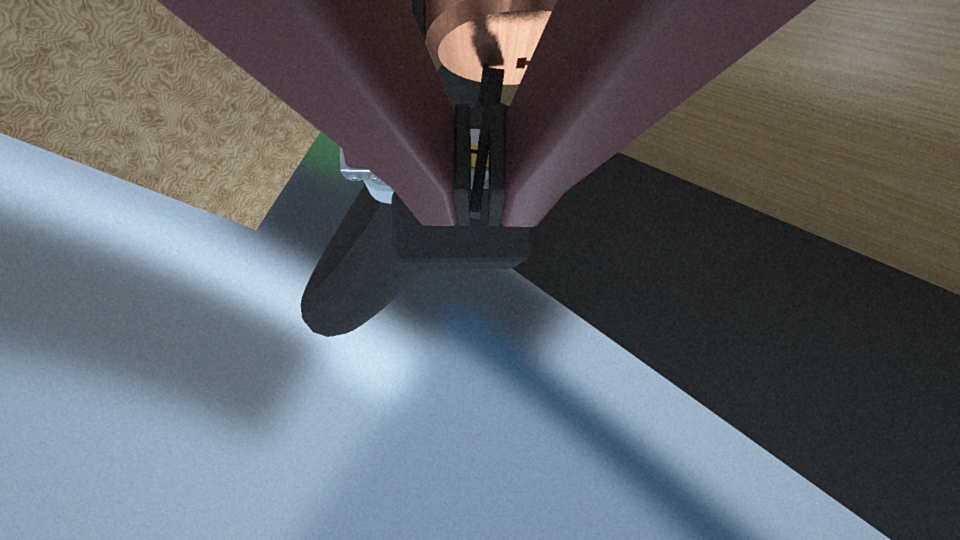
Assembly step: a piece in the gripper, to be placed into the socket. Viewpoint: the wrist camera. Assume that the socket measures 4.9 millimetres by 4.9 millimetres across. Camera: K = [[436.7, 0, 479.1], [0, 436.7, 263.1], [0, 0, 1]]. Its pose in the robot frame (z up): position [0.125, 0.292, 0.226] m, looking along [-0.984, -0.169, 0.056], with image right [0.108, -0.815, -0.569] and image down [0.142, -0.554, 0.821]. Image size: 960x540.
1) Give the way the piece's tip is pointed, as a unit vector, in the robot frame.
[-0.21, 0.42, -0.88]
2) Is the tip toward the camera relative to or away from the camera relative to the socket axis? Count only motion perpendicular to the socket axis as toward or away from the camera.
away
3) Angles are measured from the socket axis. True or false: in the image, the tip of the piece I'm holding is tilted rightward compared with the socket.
True
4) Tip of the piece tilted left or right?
Right
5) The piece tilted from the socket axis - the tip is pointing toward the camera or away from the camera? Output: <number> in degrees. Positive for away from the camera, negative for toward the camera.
8
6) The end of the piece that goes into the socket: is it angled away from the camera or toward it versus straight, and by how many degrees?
Away from the camera, 8°
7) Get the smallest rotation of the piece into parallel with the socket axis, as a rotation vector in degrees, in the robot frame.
[9, -4, -4]
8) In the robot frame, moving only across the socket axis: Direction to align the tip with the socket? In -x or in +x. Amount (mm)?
+x, 2.3 mm
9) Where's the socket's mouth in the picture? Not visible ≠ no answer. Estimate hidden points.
(529, 63)
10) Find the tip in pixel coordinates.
(493, 70)
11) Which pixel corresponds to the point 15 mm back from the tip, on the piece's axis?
(484, 142)
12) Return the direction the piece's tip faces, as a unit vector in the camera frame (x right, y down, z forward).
[0.13, -0.99, 0.09]
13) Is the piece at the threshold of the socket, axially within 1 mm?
yes
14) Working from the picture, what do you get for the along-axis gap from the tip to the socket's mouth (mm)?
0.7 mm
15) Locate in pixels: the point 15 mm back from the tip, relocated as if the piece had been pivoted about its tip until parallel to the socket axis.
(495, 145)
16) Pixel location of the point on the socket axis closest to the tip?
(529, 66)
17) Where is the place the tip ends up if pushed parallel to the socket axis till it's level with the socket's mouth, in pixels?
(493, 66)
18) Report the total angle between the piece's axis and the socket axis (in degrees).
11 degrees
